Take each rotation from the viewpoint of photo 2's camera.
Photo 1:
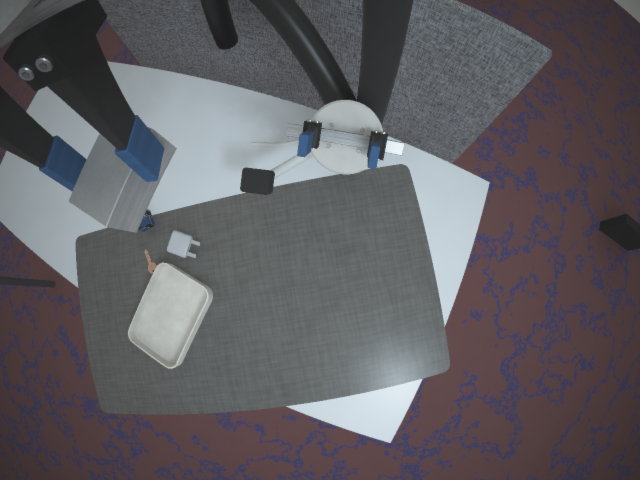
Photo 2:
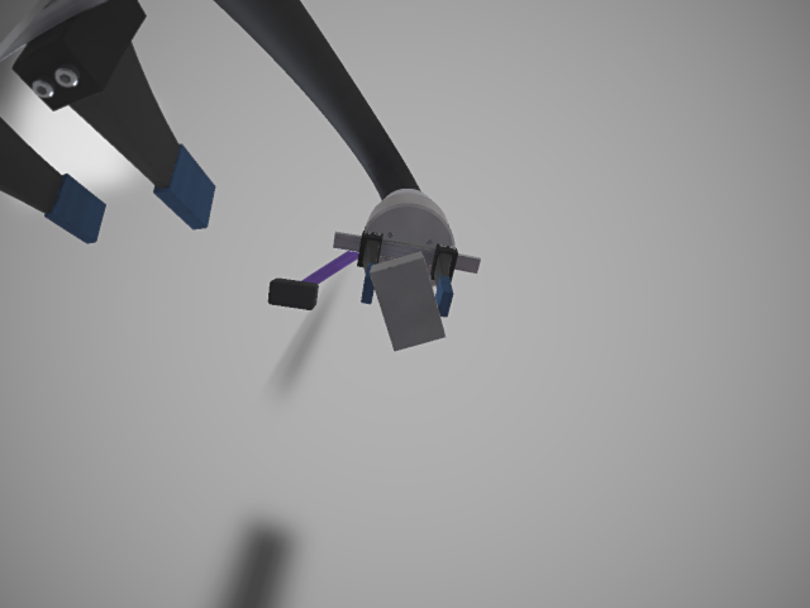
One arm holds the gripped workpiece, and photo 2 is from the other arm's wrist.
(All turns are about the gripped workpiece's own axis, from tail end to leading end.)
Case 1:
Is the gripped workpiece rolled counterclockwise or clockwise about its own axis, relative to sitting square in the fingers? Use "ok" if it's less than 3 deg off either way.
counterclockwise

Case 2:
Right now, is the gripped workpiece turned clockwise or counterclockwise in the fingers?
counterclockwise

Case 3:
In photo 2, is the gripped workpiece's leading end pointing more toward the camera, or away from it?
toward
